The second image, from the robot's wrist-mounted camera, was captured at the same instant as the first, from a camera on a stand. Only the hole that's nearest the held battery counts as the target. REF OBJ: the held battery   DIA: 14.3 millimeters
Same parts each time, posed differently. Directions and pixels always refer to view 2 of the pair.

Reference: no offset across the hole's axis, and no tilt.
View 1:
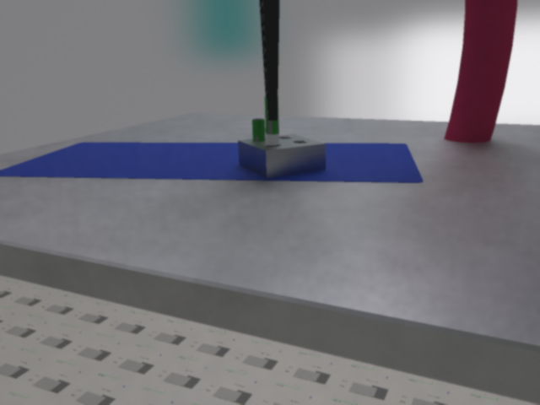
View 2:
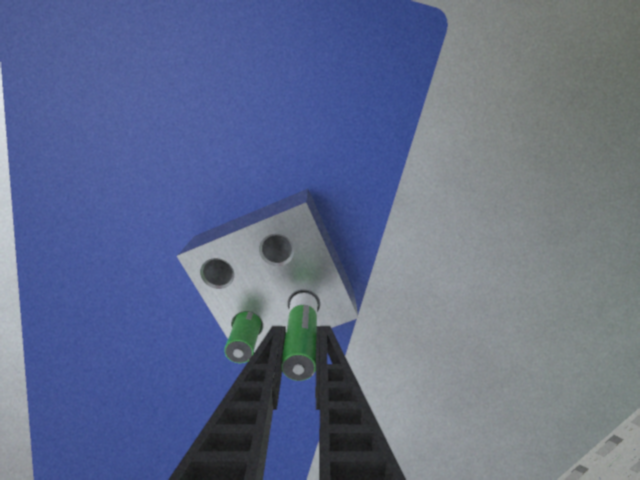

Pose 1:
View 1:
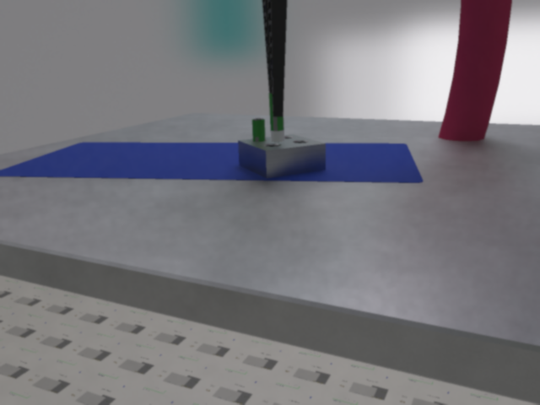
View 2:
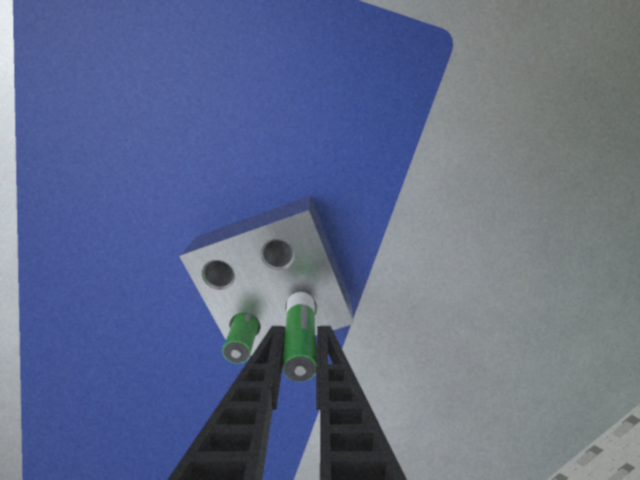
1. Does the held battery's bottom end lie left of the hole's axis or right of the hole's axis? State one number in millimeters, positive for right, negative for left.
-0.6

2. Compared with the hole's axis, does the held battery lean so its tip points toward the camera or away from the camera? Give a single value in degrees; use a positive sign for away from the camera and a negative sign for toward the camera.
-1
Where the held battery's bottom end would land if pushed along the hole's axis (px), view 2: [301, 299]

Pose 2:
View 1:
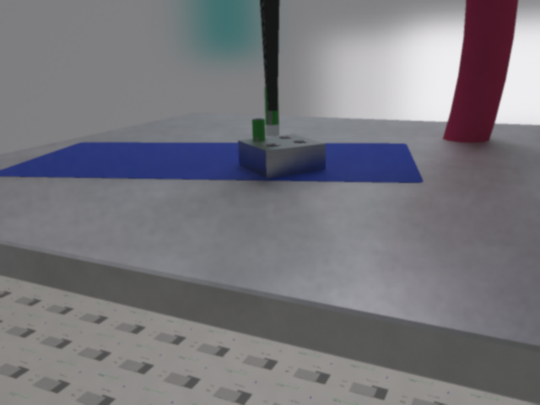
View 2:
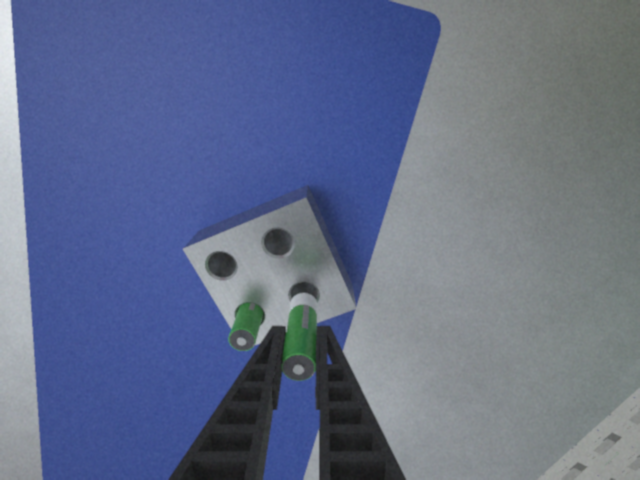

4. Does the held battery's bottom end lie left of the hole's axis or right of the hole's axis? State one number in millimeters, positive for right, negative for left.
0.3

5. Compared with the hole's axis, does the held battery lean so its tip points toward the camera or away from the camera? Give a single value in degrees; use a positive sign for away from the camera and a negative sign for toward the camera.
0
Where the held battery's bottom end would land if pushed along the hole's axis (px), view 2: [304, 294]
